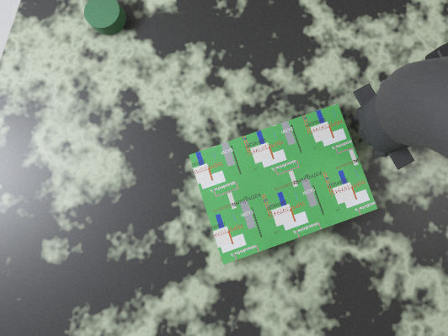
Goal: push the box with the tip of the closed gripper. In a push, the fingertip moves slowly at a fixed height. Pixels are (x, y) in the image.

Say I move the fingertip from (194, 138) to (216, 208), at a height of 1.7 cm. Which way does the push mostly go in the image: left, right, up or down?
down

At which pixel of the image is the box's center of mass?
(282, 181)

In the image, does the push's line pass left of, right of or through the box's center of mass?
Left of it

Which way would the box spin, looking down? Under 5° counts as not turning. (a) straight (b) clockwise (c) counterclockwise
c
